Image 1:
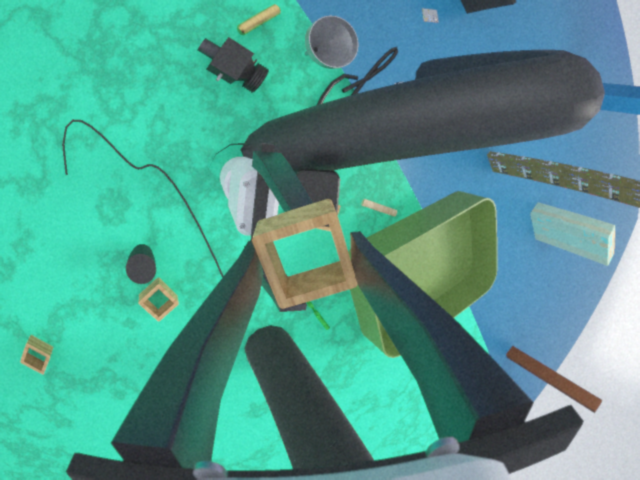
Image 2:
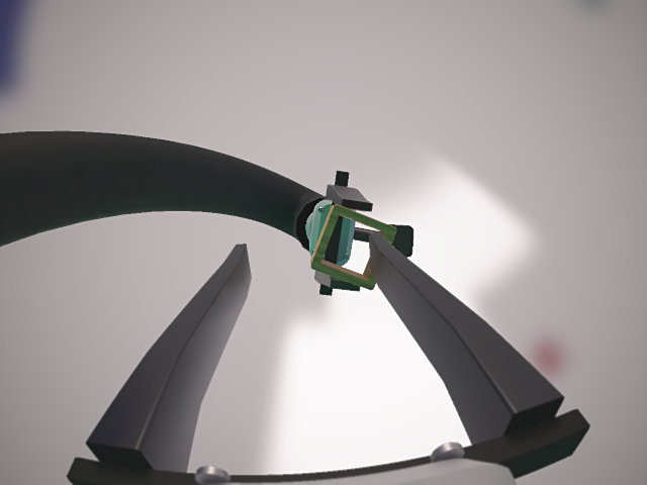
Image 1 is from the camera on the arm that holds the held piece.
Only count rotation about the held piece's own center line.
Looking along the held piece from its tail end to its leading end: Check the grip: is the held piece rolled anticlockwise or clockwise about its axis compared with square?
anticlockwise
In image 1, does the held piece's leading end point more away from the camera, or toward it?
away
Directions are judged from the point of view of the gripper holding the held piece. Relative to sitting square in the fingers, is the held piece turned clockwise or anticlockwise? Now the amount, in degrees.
anticlockwise, 13 degrees
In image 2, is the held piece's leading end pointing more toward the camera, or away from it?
toward
